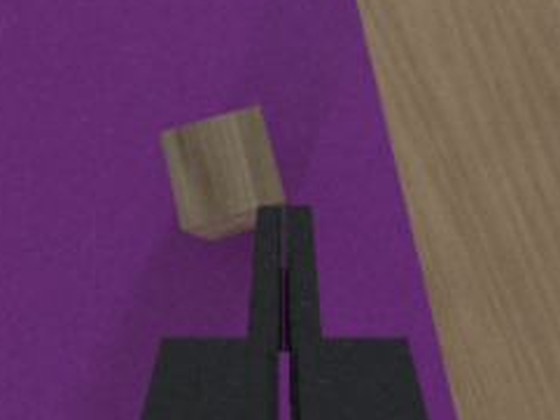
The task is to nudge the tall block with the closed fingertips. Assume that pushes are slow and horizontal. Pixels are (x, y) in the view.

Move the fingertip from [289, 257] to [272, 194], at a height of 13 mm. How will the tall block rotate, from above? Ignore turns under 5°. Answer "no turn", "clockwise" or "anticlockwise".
anticlockwise
